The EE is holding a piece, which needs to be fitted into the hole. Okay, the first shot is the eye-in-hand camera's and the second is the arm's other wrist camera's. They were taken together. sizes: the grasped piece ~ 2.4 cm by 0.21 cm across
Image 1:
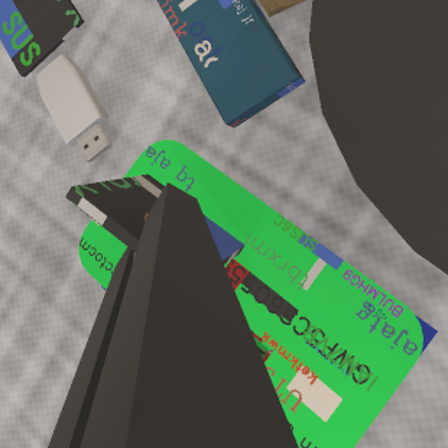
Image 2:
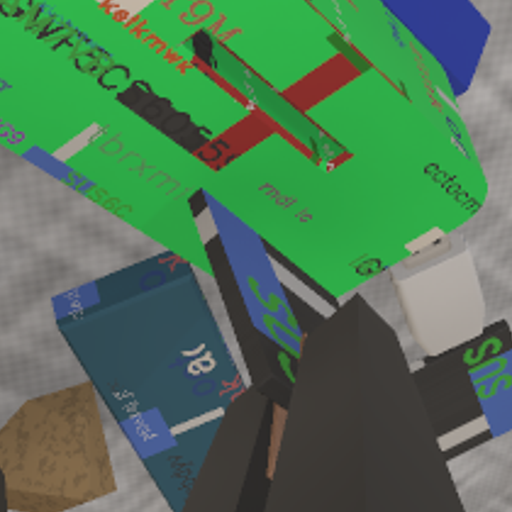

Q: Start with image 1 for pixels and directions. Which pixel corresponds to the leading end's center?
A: (193, 212)

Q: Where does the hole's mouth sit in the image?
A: (214, 312)

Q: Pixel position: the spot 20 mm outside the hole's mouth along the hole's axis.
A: (181, 307)

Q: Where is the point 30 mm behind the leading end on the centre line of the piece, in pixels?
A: (131, 235)

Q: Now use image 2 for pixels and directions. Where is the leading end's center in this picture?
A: (264, 250)

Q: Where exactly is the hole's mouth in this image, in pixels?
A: (270, 105)

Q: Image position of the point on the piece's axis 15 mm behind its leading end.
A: (299, 329)

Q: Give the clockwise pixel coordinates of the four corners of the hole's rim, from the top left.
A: (182, 48), (202, 34), (346, 155), (327, 167)

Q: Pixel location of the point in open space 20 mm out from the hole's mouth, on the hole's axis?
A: (302, 252)

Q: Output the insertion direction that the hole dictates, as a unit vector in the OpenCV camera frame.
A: [-0.17, -0.74, 0.65]

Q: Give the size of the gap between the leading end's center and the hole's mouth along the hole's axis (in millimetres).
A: 3.8 mm

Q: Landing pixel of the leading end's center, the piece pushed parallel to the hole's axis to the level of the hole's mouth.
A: (260, 225)

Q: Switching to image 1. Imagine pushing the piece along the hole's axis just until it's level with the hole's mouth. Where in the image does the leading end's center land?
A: (198, 216)

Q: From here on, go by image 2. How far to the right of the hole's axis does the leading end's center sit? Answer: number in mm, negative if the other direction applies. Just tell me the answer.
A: -3.7

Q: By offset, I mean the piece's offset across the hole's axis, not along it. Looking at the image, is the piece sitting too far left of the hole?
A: Yes

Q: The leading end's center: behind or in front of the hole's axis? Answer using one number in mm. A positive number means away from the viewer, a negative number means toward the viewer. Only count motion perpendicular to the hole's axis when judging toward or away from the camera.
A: 18.7

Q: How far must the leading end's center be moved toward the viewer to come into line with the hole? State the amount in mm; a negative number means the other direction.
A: 18.7

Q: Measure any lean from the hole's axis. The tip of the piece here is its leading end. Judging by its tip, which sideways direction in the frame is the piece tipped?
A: Left

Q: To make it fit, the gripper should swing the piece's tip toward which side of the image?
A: Right

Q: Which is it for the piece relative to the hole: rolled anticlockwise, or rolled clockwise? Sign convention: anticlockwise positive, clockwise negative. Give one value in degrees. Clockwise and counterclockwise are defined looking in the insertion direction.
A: 0

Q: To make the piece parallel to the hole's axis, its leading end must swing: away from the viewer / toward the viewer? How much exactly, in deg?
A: toward, 15 degrees

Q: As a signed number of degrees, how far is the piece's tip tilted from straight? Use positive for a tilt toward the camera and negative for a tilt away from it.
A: -15°
